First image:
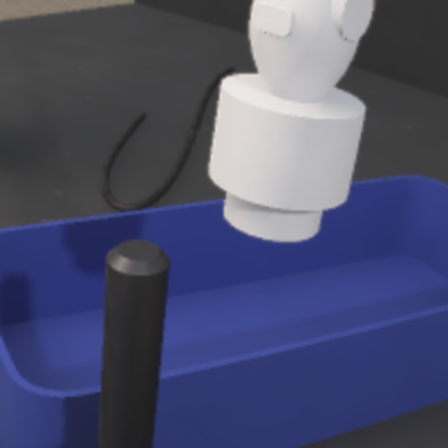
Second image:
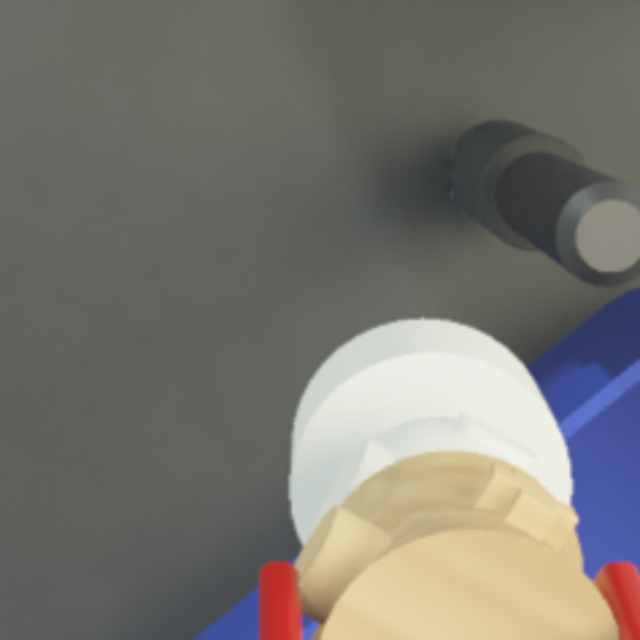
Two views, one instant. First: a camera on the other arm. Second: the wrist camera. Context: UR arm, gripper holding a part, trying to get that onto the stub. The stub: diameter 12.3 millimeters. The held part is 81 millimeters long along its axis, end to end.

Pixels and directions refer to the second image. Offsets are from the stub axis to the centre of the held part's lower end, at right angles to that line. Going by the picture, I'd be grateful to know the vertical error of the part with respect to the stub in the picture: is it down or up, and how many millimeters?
Down, 22.2 mm
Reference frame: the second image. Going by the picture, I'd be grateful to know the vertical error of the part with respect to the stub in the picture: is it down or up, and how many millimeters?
Down, 22.2 mm
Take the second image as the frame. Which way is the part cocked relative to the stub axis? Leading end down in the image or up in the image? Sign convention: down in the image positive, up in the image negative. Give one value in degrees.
-1.9
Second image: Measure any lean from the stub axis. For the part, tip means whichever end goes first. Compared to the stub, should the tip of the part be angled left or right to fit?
Left.
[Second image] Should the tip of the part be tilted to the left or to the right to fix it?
The tip should be tilted to the left.
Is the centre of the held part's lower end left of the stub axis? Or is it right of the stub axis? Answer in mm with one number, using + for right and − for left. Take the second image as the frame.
-22.2
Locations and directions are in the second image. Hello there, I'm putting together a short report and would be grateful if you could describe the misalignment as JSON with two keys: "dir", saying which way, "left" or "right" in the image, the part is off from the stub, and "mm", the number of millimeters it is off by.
{"dir": "left", "mm": 22.2}
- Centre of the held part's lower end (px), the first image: (271, 220)
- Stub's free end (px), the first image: (138, 250)
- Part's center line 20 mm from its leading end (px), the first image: (287, 130)
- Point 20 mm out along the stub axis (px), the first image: (145, 152)
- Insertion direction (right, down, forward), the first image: [-0.04, 0.89, 0.45]
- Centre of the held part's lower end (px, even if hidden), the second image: (417, 427)
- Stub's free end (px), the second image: (611, 236)
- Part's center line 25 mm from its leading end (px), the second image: (429, 483)
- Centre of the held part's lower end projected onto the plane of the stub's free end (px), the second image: (416, 425)
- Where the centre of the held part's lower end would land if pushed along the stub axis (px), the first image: (270, 223)
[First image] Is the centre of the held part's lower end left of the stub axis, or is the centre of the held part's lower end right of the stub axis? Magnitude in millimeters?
25.7 mm right
